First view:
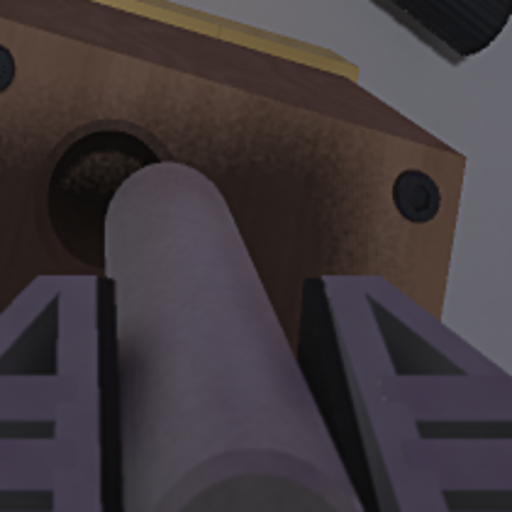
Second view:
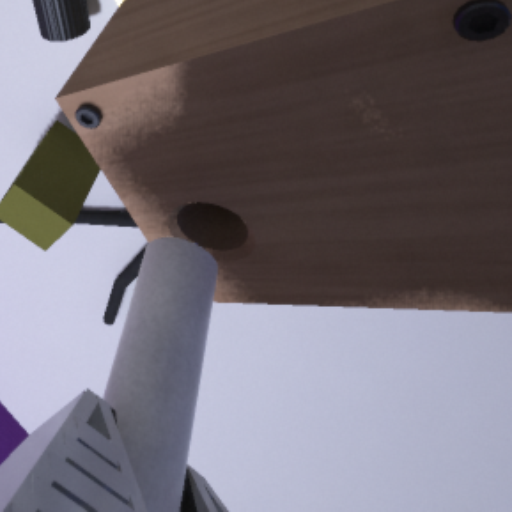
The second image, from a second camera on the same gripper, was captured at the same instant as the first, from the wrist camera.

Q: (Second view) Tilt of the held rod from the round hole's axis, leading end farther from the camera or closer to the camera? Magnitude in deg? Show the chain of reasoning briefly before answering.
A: If it were straight, the held rod would be seen about 55° from end-on
It's seen about 58° from end-on
Its rear end leans 58 - 55 = 3° farther from the camera, so its leading end points closer to the camera
Answer: closer, 3°

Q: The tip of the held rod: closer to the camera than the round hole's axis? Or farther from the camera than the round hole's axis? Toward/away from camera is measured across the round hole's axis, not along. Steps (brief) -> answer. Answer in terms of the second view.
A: The second view: leading end at (181, 257), round hole at (210, 232)
The first view: leading end at (168, 232), round hole at (110, 202)
Let g be the gap along the axis, d the offset away from the second view's camera, and s the offset to the right in the second view
s ≈ -4.1 mm
In the second view it looks 5.9 mm out along the axis: 0.78 g + 0.62 d + 0.01 s = 5.9
In the first view it looks 4.2 mm out along the axis: 0.3 g - 0.86 d + 0.42 s = 4.2
Solving: g = 10.2 mm, d = -3.3 mm
Answer: closer

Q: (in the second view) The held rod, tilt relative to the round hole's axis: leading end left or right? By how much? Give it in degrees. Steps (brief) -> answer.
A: Leading end at (181, 257)
30 mm back along its center line: (143, 428)
If it were straight, that would be at (137, 421)
The difference has a component of 6.8 px right
At about 7.21 px/mm, that's 6.8 / 7.21 = 0.9 mm
Its rear end leans asin(0.9 / 30) = 2° that way, so its leading end points left
Answer: left, 2°
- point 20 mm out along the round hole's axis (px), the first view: (127, 272)
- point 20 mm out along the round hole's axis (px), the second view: (190, 319)
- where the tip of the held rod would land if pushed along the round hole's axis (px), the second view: (192, 216)
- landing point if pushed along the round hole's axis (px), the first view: (155, 199)
